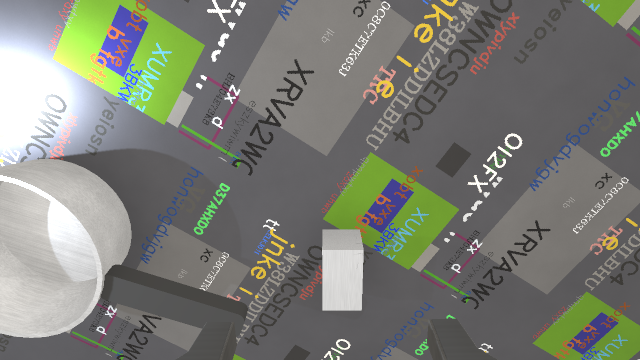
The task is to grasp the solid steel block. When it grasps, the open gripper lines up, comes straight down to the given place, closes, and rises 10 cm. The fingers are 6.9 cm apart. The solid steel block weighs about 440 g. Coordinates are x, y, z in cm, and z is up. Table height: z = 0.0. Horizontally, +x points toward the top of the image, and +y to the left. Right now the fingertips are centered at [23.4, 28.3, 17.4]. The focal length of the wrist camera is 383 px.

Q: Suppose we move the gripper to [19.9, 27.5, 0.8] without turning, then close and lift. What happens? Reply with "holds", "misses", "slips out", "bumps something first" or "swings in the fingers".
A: misses

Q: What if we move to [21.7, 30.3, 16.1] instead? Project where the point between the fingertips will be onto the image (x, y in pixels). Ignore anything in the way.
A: [280, 343]

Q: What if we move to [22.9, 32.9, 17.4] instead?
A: [206, 341]
